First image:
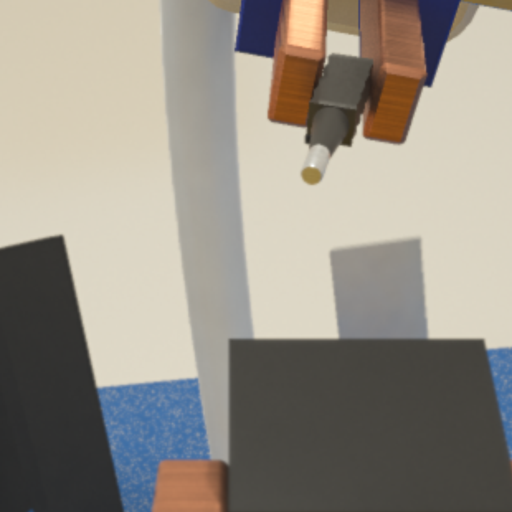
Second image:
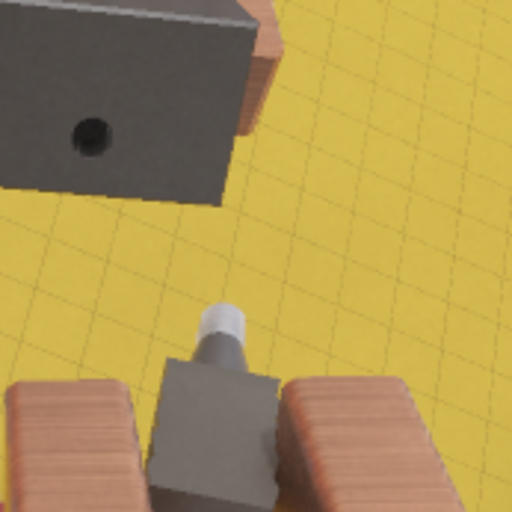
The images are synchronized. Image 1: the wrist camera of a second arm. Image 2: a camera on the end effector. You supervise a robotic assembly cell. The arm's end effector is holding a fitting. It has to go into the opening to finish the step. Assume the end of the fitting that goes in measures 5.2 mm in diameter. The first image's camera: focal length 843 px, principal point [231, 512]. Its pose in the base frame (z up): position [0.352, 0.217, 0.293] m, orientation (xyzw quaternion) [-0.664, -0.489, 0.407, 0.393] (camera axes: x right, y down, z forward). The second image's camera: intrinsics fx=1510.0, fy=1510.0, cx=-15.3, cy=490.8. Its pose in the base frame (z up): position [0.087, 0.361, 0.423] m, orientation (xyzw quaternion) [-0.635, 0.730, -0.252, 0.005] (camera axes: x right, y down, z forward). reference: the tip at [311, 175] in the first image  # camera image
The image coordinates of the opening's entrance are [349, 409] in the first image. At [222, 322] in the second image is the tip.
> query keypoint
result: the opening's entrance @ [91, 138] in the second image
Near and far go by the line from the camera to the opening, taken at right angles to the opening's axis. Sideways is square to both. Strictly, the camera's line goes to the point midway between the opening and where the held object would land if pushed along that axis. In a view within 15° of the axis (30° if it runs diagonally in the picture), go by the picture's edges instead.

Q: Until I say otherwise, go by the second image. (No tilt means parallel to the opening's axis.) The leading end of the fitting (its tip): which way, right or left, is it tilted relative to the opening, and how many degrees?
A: Right, 13.9°

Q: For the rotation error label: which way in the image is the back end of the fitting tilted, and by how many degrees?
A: Left, 13.9°

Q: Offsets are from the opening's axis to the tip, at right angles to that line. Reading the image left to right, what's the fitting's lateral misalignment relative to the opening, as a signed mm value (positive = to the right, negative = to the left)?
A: +3.2 mm

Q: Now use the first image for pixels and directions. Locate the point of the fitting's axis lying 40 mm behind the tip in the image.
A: [346, 83]

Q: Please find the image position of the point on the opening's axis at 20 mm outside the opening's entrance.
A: [341, 329]

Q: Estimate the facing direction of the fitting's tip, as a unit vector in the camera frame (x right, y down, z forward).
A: [-0.27, 0.79, -0.54]

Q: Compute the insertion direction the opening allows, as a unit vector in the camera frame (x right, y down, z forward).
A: [0.00, 0.85, -0.53]

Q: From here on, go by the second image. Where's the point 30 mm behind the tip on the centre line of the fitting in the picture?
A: [209, 453]

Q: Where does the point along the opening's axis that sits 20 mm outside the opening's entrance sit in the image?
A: [115, 183]

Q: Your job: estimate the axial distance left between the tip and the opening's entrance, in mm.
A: 67.0 mm

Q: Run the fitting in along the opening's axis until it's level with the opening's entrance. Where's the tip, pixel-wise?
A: [116, 136]

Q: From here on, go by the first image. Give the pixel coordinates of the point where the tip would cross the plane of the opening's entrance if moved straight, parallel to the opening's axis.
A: [329, 407]

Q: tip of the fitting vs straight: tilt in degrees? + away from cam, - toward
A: -4.8°

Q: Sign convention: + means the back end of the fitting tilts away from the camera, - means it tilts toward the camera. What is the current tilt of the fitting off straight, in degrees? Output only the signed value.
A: +4.8
